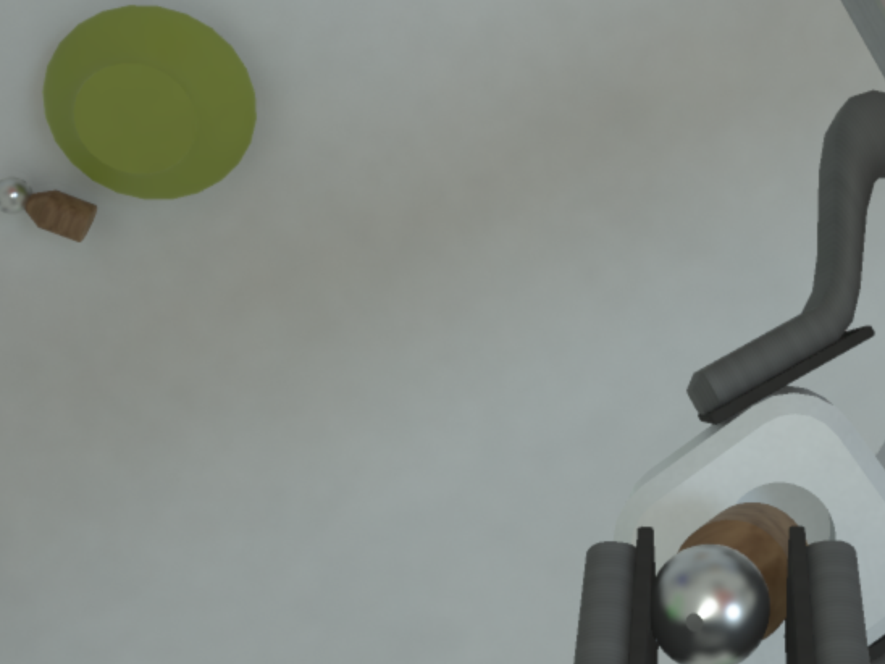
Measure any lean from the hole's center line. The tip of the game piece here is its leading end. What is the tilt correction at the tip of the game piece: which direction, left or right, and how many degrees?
Left, 12°
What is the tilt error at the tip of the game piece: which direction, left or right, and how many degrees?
Right, 12°
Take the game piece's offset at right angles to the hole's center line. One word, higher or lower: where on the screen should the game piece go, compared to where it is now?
higher
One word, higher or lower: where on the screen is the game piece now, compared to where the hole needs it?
lower
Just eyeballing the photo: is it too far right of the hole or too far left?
It's too far left.
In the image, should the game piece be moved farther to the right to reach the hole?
Yes
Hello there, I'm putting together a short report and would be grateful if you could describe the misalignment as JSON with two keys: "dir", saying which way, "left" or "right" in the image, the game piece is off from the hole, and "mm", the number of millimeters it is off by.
{"dir": "left", "mm": 3}
